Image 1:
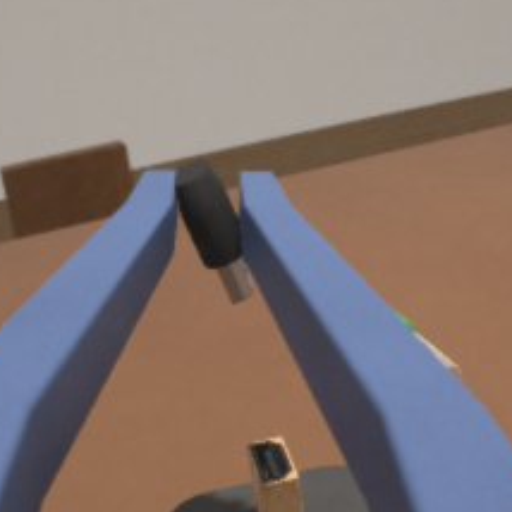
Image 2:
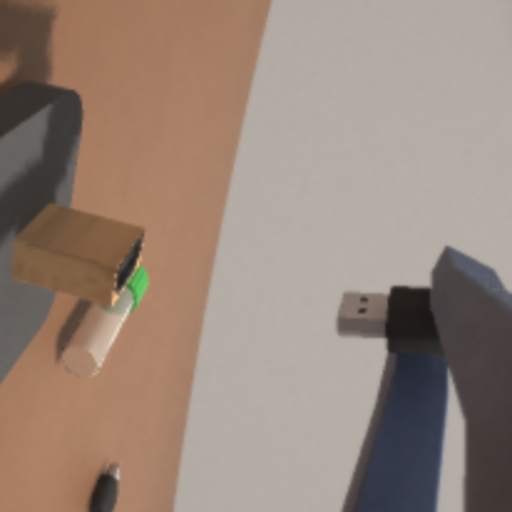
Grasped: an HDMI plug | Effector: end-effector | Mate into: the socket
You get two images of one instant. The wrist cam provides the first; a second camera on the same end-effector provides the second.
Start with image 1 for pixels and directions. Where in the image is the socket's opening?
(271,460)

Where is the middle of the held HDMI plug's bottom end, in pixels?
(242,287)

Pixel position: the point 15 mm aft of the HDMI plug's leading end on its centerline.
(213,222)

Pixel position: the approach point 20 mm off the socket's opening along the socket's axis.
(258,381)

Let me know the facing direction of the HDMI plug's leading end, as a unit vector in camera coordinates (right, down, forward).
[0.40, 0.88, 0.27]

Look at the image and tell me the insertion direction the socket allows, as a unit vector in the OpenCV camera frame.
[0.17, 0.95, 0.24]

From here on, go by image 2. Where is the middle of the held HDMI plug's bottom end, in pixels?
(340,315)

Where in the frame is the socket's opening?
(128,266)

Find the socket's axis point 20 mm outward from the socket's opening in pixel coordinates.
(231,293)

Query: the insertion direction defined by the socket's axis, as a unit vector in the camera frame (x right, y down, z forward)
[-0.95, -0.26, -0.16]

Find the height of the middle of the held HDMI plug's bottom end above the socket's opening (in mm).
40.5 mm

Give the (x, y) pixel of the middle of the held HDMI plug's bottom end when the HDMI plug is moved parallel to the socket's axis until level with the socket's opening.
(133,259)

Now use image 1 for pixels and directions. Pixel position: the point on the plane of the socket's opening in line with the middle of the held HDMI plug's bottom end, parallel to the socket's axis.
(269,453)

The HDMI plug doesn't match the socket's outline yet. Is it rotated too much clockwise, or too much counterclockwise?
It's rotated too much clockwise.

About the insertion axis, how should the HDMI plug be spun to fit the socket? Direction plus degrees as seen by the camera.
CCW 8°

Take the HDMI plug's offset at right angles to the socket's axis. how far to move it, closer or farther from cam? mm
closer, 2.9 mm

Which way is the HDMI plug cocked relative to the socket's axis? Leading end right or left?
right

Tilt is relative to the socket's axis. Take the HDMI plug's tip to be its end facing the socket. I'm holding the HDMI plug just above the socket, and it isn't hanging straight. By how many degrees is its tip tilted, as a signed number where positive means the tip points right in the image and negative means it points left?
14°

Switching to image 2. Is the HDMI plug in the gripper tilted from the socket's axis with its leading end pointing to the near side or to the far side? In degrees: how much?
far side, 8 degrees
